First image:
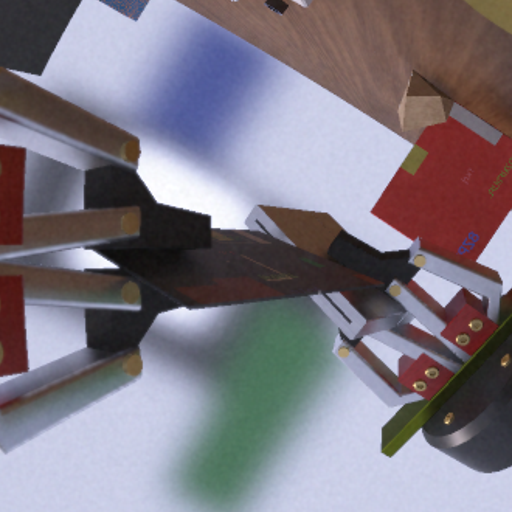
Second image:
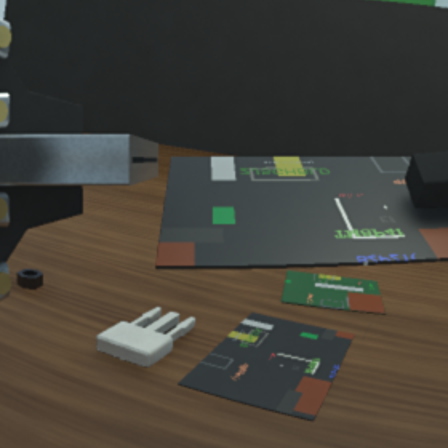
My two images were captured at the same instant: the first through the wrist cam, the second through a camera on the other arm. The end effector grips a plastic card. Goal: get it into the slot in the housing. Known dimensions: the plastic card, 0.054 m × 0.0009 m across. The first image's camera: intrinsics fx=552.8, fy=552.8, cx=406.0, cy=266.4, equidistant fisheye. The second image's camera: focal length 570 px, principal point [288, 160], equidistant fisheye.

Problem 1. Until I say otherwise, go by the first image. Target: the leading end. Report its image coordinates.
[317, 256]

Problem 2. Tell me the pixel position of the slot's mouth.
[300, 268]

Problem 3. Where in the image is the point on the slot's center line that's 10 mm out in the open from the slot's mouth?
[284, 269]

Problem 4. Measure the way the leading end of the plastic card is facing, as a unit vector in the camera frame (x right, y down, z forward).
[0.39, -0.02, 0.92]

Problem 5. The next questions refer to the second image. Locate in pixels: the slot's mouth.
[147, 160]

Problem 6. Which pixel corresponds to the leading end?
[164, 202]

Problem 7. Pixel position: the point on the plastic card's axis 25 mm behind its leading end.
[274, 202]

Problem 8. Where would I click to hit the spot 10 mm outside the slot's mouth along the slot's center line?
[189, 160]

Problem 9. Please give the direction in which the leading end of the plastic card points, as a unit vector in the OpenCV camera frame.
[-0.99, 0.00, -0.14]

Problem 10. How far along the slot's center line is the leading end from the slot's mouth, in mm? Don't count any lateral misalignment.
4.3 mm

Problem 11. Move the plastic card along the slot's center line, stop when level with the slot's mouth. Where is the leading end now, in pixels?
[145, 202]

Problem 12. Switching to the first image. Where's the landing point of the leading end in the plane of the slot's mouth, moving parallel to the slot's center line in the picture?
[323, 256]

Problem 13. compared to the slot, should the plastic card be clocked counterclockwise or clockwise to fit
clockwise

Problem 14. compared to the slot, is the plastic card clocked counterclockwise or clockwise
counterclockwise

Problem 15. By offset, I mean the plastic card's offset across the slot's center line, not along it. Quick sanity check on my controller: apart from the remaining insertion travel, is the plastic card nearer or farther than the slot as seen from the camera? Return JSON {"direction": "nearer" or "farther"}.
{"direction": "nearer"}

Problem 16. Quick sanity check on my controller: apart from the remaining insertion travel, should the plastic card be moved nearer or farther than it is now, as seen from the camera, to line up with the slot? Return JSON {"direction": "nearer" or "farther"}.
{"direction": "farther"}

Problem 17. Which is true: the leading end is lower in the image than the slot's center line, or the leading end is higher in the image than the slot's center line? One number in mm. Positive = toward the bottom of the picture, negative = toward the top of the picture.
-4.1

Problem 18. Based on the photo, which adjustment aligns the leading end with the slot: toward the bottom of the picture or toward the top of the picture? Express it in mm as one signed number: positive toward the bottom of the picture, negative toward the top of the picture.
4.1

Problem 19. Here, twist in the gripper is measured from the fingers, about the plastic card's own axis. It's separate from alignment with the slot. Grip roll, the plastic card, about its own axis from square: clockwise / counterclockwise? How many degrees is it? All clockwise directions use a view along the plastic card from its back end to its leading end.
20° clockwise
